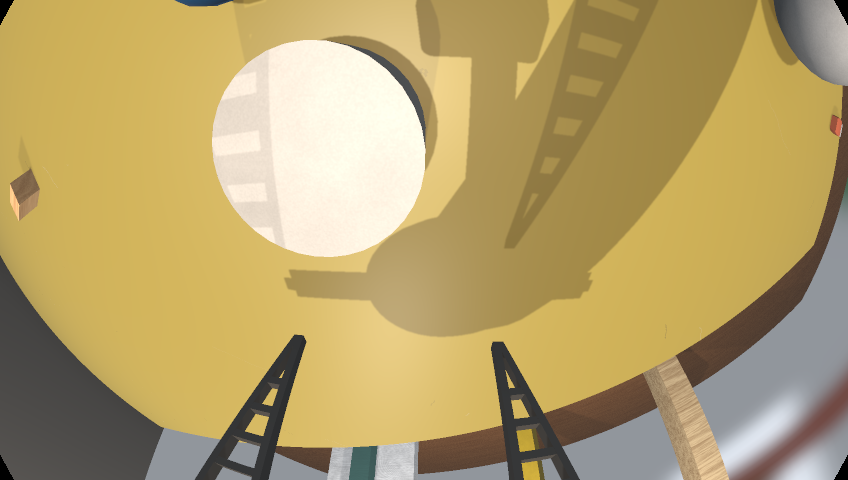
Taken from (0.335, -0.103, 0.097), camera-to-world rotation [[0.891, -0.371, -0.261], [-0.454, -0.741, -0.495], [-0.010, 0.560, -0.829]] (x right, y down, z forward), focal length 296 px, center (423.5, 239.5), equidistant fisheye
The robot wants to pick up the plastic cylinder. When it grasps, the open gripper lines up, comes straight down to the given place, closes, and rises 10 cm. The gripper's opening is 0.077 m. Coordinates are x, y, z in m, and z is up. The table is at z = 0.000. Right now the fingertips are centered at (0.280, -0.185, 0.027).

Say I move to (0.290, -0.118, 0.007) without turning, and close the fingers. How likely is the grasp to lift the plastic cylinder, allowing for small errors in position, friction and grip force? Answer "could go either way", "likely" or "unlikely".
likely

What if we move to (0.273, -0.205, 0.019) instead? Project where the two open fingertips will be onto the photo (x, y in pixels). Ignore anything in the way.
(328, 352) and (489, 356)
